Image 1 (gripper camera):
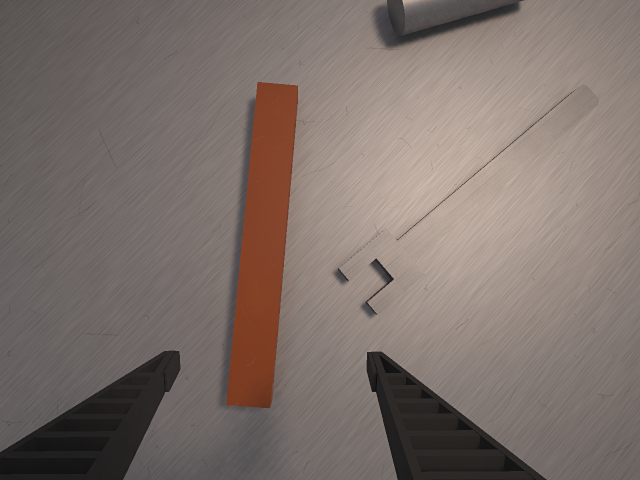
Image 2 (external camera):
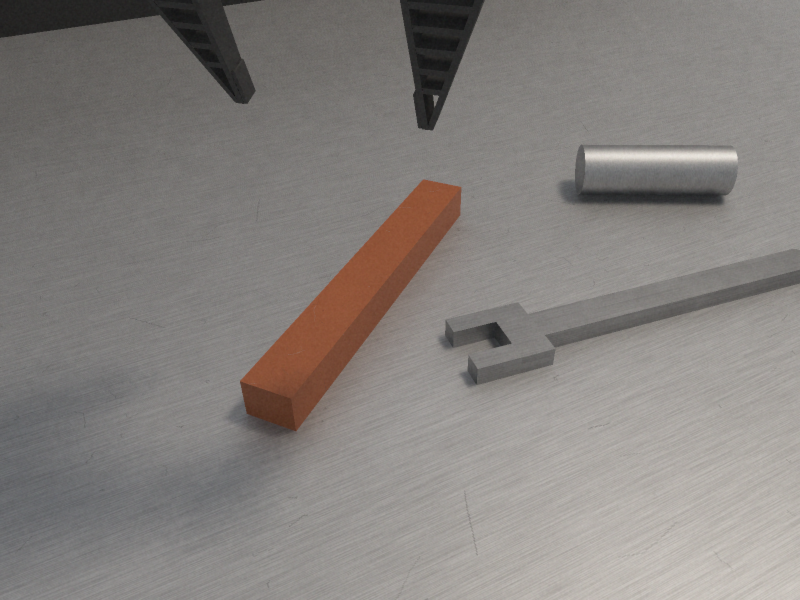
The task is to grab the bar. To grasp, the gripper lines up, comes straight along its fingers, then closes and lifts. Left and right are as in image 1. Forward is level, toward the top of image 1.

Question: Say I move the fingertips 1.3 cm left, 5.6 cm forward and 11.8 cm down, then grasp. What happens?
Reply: It's held firmly, and lifts cleanly.

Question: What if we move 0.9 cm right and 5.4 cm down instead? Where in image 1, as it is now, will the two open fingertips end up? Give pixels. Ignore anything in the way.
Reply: [227, 343] and [369, 344]

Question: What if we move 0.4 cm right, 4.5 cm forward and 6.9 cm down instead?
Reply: [224, 252] and [354, 253]
